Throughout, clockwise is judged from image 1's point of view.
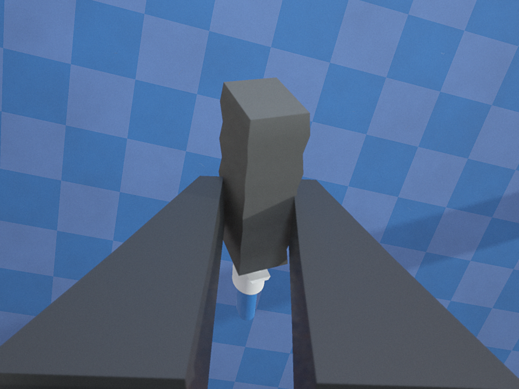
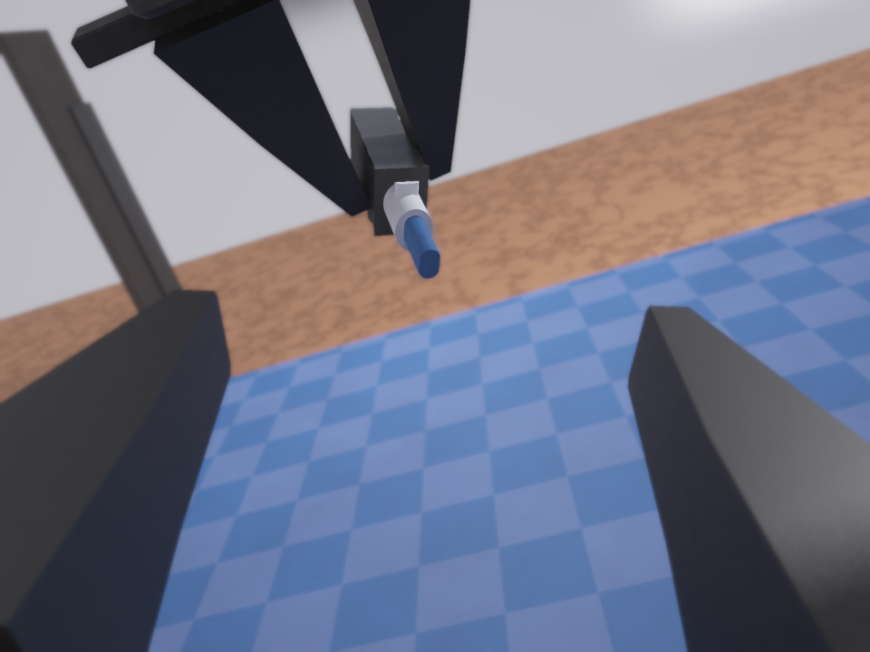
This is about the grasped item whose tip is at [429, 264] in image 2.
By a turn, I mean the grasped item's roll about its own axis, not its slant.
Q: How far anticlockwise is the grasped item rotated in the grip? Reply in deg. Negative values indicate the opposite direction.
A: 22.1
